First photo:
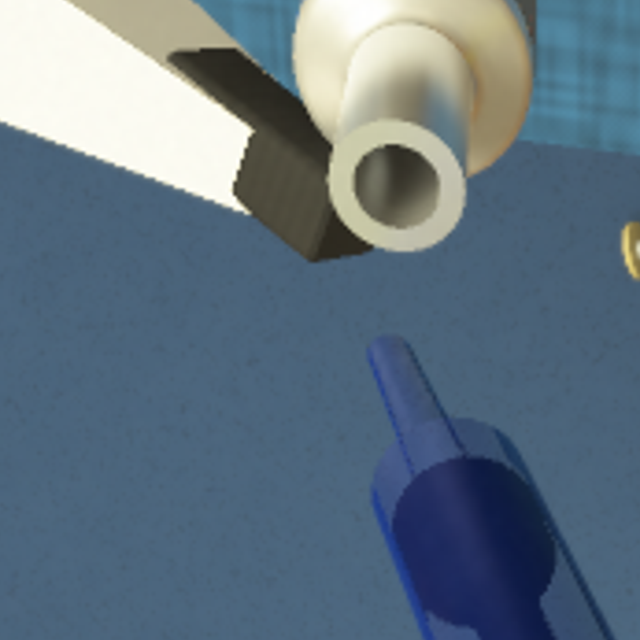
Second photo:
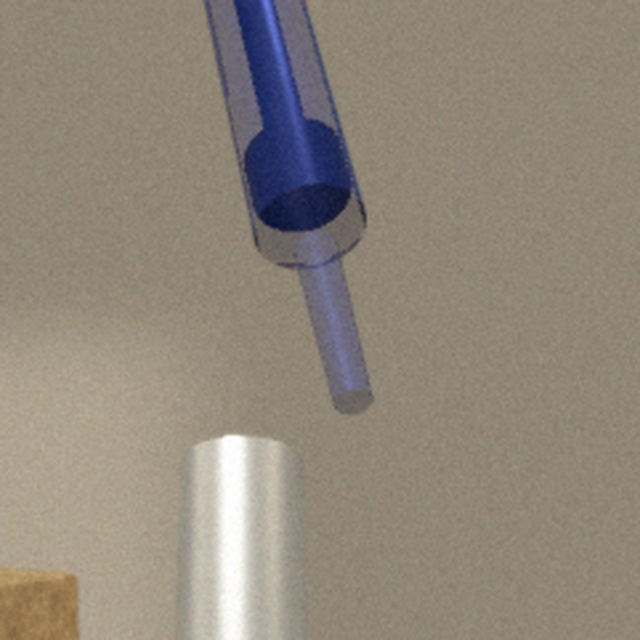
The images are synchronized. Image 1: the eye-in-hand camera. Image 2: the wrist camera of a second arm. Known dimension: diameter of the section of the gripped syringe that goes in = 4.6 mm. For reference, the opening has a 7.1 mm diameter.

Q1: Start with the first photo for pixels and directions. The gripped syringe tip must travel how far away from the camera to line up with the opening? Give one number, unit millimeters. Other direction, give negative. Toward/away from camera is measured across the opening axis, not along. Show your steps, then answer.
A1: The first photo: leading end at (390,354), opening at (397,187)
The second photo: leading end at (353,402), opening at (241,464)
Let g be the gap along the axis, d the offset away from the first photo's camera, and s the offset to the right in the first photo
s ≈ 1.3 mm
In the first photo it looks 13.0 mm out along the axis: 0.41 g + 0.91 d - 0.01 s = 13.0
In the second photo it looks 5.6 mm out along the axis: 0.91 g - 0.09 d - 0.41 s = 5.6
Solving: g = 7.8 mm, d = 10.8 mm
Answer: -10.8

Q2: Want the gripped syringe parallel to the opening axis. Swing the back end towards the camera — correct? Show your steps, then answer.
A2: Leading end at (390,354)
30 mm back along its center line: (470,535)
If it were straight, that would be at (363,556)
The difference has a component of 32.6 px towards the camera
At about 11.78 px/mm, that's 32.6 / 11.78 = 2.8 mm
Its back end leans asin(2.8 / 30) = 5° that way, so its leading end points away from the camera
Answer: No

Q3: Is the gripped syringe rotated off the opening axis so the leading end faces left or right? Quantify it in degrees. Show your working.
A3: Leading end at (390,354)
30 mm back along its center line: (470,535)
If it were straight, that would be at (363,556)
The difference has a component of 103.3 px right
At about 14.26 px/mm, that's 103.3 / 14.26 = 7.2 mm
Its back end leans asin(7.2 / 30) = 14° that way, so its leading end points left
Answer: 14° left
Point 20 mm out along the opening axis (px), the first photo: (380,300)
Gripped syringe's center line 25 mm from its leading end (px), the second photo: (307,215)
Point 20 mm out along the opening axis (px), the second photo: (241,268)
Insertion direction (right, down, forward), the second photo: [0.00, 0.91, -0.42]
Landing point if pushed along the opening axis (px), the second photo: (356,480)
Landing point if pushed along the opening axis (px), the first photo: (396,310)
